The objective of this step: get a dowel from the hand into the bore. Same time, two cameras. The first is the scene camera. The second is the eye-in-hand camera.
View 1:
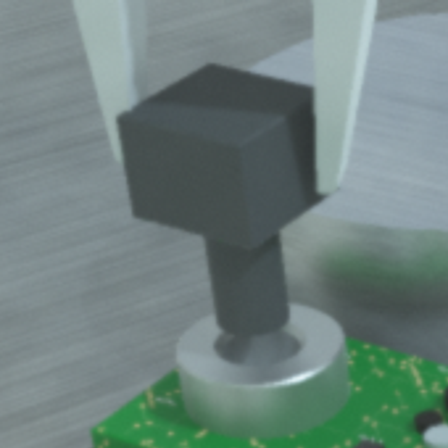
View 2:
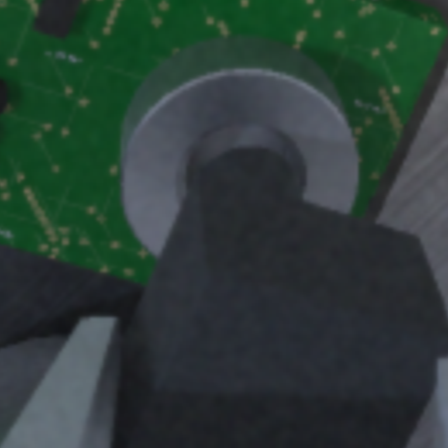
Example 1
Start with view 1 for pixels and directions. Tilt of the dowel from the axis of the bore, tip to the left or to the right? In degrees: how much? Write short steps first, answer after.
Tip at (253, 318)
30 mm back along its center line: (231, 158)
If it were straight, that would be at (231, 158)
The difference has a component of 0.0 px to the left
At about 6.16 px/mm, that's 0.0 / 6.16 = 0.0 mm
Its rear end leans asin(0.0 / 30) = 0° that way
So: 0 deg
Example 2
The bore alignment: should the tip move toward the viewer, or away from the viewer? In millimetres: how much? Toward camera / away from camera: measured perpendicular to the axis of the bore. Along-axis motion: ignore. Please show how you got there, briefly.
View 1: tip at (253, 318), bore at (260, 342)
View 2: tip at (247, 194), bore at (241, 180)
Let g be the gap along the axis, d the offset away from view 1's camera, and s the offset to the right in view 1
s ≈ -0.7 mm
In view 1 it looks 4.3 mm out along the axis: 0.87 g + 0.49 d = 4.3
In view 2 it looks 1.7 mm out along the axis: 0.49 g + 0.86 d + 0.16 s = 1.7
Solving: g = 5.5 mm, d = -1.0 mm
So: 1.0 mm away
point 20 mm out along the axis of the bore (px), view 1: (246, 239)
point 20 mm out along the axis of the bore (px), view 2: (255, 272)
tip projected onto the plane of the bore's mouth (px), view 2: (243, 171)
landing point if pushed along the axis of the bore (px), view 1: (257, 345)
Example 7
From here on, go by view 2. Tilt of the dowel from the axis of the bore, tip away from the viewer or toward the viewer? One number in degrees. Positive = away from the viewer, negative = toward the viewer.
0
